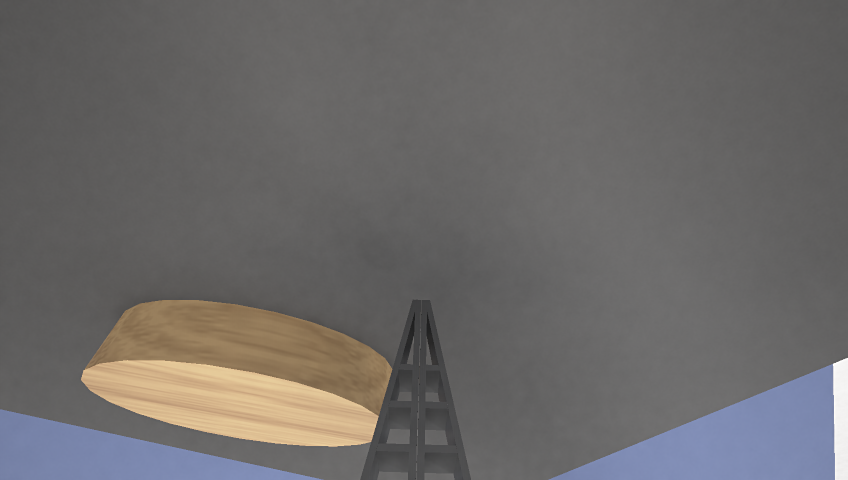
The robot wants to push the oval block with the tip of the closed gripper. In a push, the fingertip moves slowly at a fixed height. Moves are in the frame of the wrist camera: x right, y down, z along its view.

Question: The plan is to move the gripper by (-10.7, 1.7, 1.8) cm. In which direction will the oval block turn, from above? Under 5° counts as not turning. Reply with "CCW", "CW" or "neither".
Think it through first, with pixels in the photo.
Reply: The push goes from (421, 311) to (147, 346).
In the photo, it goes mostly left.
The center of mass is at (256, 378).
The push's line passes above the center of mass.
Pushing left, above the center of mass, turns it counterclockwise.
Answer: CCW
